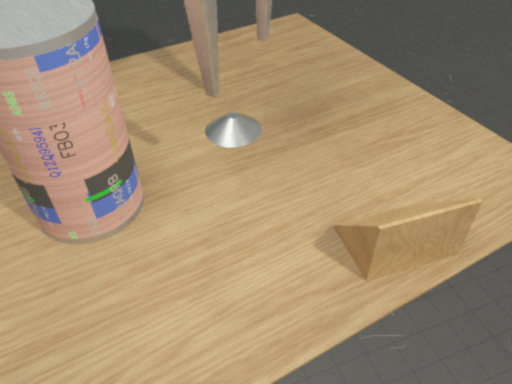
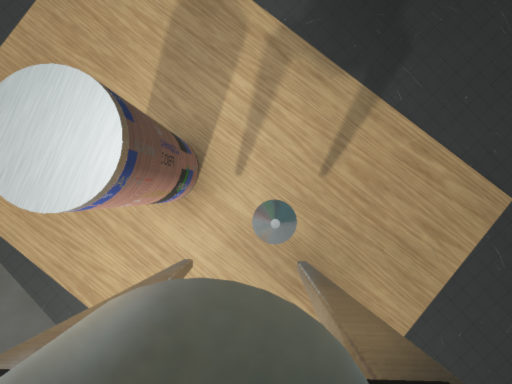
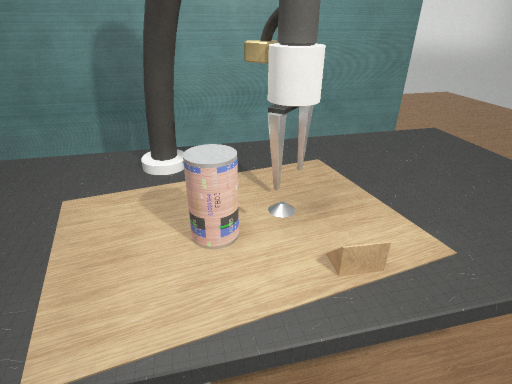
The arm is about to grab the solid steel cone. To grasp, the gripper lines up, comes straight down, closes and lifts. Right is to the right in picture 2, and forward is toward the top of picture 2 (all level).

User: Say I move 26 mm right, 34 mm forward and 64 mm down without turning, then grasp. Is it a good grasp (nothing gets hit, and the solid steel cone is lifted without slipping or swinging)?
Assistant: No

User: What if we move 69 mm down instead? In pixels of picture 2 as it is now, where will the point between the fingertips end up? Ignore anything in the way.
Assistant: (249, 241)

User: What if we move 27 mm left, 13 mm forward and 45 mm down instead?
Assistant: (217, 232)

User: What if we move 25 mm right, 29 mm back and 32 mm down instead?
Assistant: (277, 288)

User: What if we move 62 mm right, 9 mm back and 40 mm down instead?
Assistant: (321, 260)
